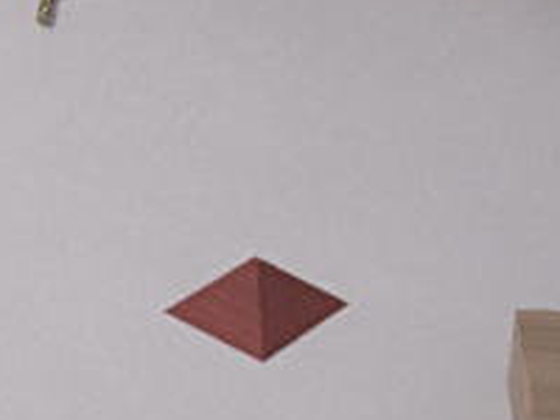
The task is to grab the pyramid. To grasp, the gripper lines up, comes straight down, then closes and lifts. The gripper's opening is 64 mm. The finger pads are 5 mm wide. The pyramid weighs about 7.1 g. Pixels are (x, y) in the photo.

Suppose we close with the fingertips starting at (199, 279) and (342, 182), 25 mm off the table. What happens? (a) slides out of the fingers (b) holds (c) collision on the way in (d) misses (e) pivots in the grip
d
